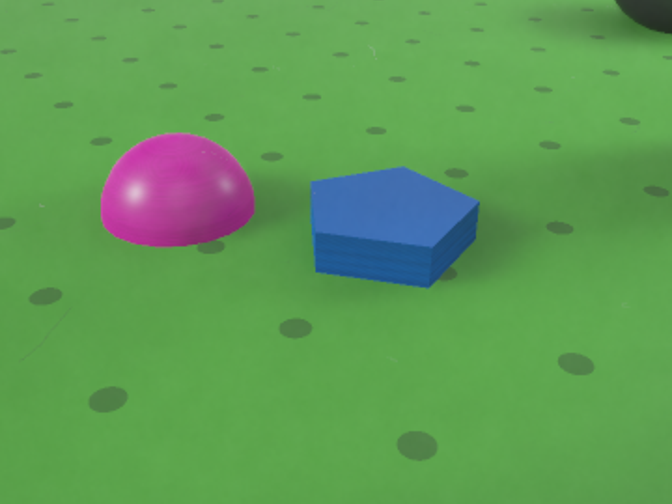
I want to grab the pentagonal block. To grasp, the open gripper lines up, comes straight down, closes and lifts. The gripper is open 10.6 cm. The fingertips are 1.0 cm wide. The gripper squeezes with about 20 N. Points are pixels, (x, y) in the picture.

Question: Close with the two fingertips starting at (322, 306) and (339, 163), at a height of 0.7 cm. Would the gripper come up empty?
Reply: No
